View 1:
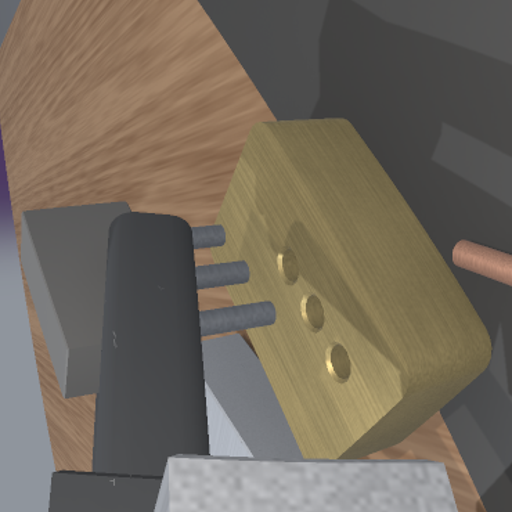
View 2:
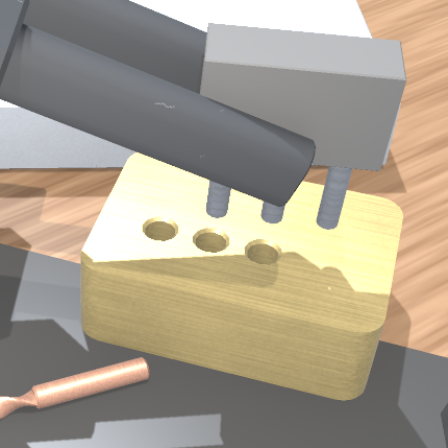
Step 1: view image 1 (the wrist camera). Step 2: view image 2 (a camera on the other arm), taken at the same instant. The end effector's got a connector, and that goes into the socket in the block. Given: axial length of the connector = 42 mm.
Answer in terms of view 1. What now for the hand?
Tilt the connector's tail end 2 degrees down in the image, pivoting on its leading end. Roll it 11 degrees clockwise, as seen from its tail end. Shift the connector 10.8 mm down in the image and 6.5 mm toward the camera. Then guide it straight in.
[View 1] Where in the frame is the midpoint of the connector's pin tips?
[244, 271]
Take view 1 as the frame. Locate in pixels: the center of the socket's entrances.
[312, 312]
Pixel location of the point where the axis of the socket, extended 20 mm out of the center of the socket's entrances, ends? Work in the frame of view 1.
[225, 331]
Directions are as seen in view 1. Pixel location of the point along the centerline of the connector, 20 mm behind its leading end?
[153, 283]
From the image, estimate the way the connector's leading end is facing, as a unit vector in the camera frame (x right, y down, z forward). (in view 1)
[0.94, -0.13, 0.32]
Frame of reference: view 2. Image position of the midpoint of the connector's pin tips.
[271, 216]
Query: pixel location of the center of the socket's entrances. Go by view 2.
[211, 240]
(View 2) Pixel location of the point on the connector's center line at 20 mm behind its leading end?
[286, 143]
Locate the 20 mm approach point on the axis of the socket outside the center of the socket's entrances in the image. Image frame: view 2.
[219, 169]
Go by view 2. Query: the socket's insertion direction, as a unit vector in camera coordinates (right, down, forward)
[-0.02, 0.72, 0.70]
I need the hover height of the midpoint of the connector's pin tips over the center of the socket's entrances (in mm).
10.3
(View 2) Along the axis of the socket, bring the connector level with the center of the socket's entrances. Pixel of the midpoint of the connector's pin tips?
[265, 251]
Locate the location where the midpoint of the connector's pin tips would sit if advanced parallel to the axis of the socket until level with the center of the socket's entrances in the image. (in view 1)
[286, 264]
